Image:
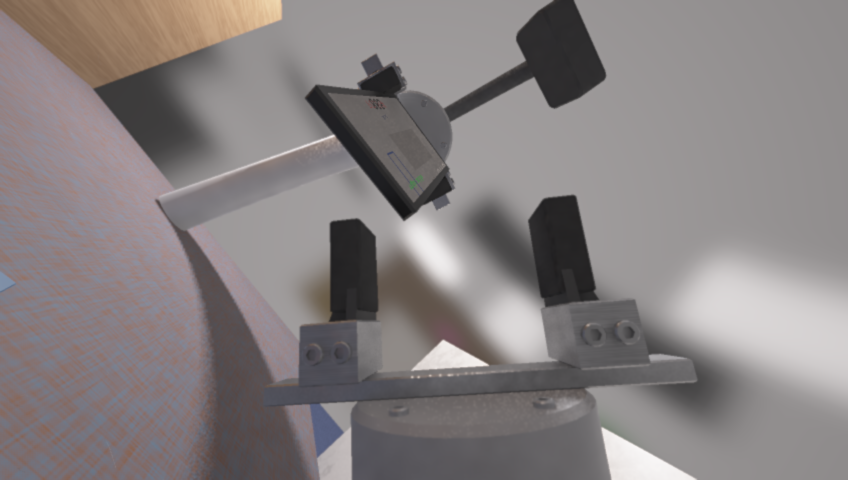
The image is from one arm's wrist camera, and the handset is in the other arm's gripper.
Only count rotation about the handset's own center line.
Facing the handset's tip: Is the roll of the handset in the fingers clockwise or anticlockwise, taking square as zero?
anticlockwise

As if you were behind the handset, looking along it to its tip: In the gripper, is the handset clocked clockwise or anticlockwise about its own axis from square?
clockwise

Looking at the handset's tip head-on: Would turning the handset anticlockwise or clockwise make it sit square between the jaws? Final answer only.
clockwise
